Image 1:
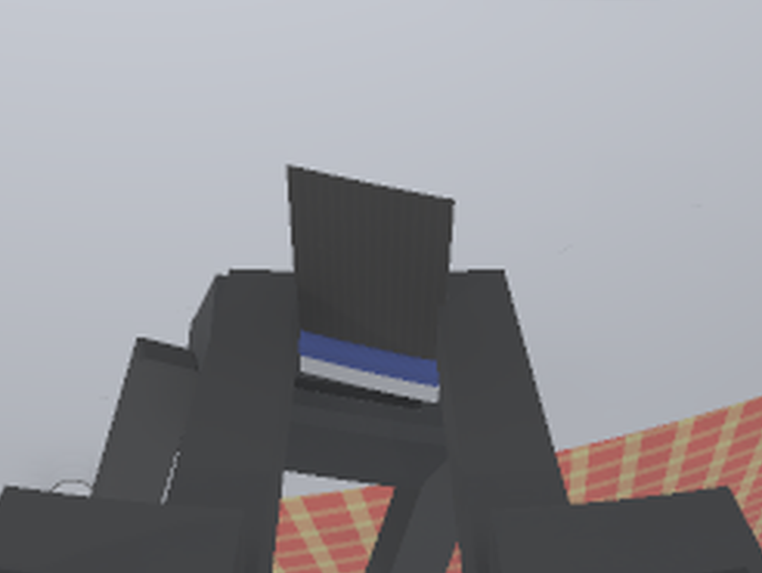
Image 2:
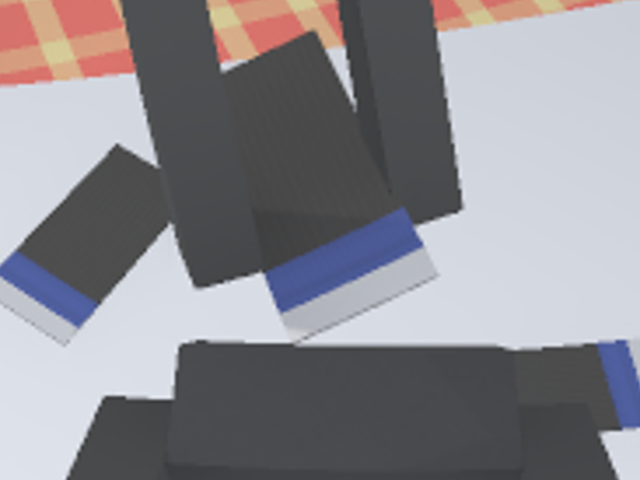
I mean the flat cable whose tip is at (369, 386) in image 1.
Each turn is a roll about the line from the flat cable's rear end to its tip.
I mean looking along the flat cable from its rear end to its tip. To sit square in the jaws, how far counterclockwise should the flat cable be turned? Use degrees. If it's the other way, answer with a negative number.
16

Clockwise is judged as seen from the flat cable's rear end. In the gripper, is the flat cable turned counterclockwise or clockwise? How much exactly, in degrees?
Clockwise, 16 degrees

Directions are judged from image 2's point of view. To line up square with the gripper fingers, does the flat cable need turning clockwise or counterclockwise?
Clockwise

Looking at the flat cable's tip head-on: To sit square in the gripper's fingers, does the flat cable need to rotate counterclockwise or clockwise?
Clockwise
